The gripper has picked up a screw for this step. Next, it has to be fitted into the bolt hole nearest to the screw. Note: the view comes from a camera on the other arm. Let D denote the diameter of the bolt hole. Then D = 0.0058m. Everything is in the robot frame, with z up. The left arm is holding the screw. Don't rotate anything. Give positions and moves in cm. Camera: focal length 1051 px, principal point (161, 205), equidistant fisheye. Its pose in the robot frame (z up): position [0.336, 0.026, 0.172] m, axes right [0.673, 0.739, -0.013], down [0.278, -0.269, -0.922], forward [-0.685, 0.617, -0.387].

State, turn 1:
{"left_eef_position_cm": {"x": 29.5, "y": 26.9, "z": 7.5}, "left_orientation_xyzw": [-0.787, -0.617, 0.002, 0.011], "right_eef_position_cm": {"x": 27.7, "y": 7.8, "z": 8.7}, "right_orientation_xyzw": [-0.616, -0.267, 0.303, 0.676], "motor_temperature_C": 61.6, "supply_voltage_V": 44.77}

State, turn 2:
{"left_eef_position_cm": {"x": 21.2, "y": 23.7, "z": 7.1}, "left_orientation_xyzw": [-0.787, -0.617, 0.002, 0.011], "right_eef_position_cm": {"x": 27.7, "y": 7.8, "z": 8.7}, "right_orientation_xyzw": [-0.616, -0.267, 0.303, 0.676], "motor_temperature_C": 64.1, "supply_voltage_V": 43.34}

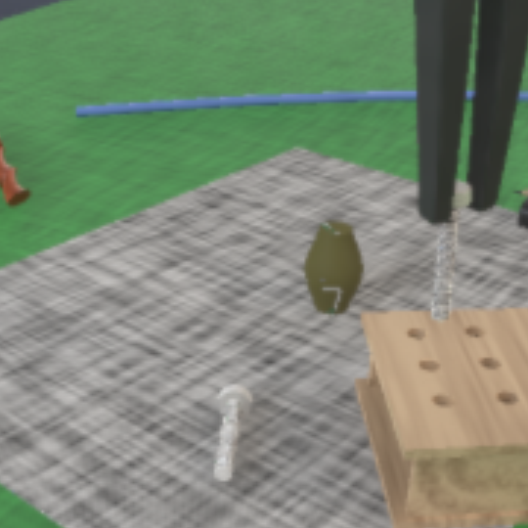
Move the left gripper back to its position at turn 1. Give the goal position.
{"x": 29.5, "y": 26.9, "z": 7.5}
